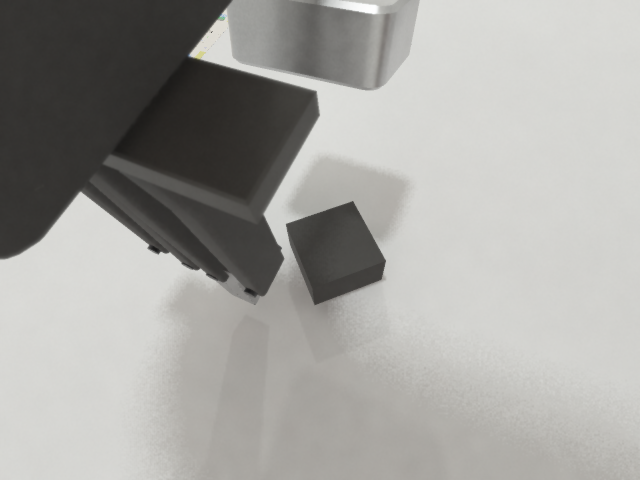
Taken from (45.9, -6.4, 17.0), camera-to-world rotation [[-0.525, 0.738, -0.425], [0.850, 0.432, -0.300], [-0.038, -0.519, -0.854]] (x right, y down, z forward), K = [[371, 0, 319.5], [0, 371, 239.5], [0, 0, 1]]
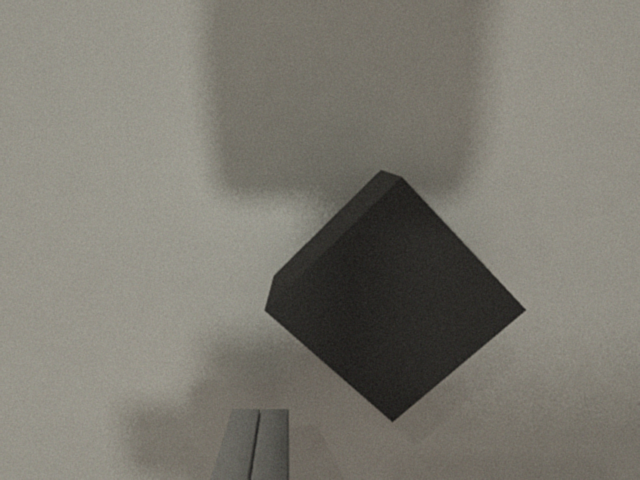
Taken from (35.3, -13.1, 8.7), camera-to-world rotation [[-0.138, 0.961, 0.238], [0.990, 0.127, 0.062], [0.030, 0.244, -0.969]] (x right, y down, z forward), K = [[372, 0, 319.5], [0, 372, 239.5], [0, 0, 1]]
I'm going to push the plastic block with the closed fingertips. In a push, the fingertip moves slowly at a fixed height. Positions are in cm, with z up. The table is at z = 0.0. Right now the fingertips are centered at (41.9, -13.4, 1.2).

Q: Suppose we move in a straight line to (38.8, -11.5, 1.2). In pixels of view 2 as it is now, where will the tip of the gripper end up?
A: (361, 321)

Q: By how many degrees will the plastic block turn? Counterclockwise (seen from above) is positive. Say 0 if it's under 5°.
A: 0
